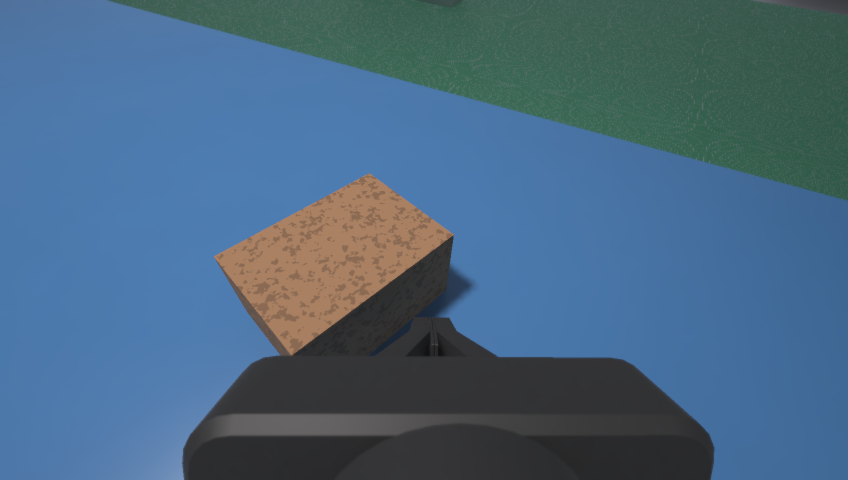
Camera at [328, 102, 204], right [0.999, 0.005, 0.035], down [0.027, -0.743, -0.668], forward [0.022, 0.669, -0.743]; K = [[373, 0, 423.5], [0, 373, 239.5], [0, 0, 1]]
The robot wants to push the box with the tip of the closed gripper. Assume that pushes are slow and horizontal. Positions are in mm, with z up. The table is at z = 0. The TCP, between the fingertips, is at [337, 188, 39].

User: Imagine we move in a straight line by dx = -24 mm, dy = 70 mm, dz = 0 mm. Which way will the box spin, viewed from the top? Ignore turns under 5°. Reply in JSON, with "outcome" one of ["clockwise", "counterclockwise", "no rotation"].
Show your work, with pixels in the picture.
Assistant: The push goes from [431, 336] to [390, 230].
In the picture, it goes mostly up.
The center of mass is at [344, 275]. Projected to the push's height, it's at [342, 262].
The push's line passes right of the center of mass.
Pushing up, right of the center of mass, turns it counterclockwise.
Answer: {"outcome": "counterclockwise"}
